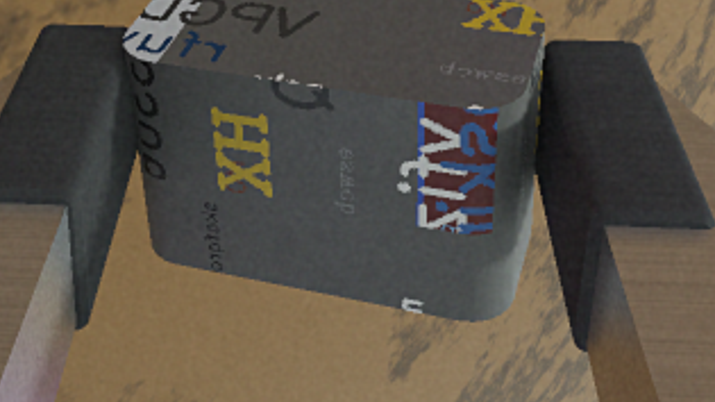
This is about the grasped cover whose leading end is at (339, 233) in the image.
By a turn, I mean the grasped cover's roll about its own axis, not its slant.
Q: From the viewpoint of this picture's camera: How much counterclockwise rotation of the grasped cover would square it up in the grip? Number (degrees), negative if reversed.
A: 16
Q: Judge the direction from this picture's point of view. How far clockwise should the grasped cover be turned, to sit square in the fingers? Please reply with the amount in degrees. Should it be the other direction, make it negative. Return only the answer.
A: -16
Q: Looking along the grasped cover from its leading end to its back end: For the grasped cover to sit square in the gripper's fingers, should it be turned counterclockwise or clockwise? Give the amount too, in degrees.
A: Clockwise, 16°
